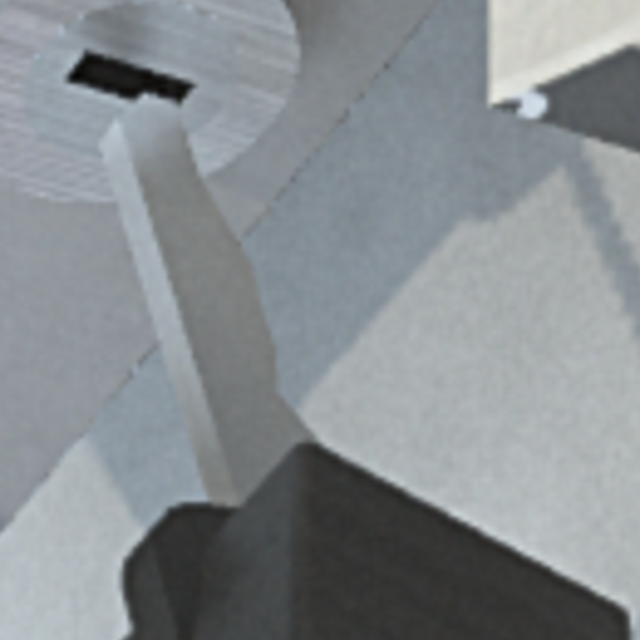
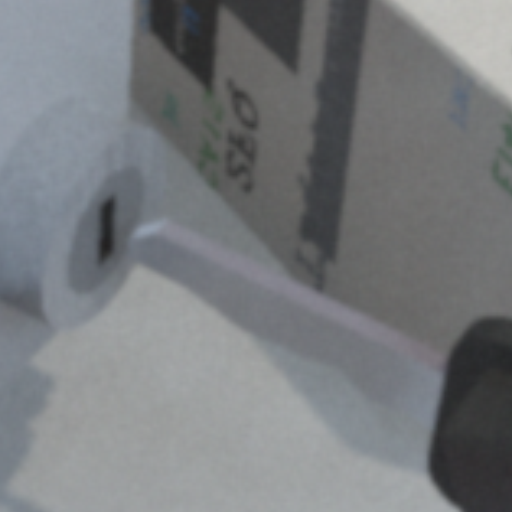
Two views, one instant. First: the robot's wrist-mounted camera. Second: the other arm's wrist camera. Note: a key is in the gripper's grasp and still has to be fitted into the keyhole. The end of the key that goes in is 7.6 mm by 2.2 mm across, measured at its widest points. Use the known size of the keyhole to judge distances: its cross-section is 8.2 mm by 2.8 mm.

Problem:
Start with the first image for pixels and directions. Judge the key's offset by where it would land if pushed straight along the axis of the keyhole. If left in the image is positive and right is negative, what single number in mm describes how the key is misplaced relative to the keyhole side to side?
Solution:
-0.6 mm
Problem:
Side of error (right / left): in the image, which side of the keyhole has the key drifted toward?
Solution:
Right
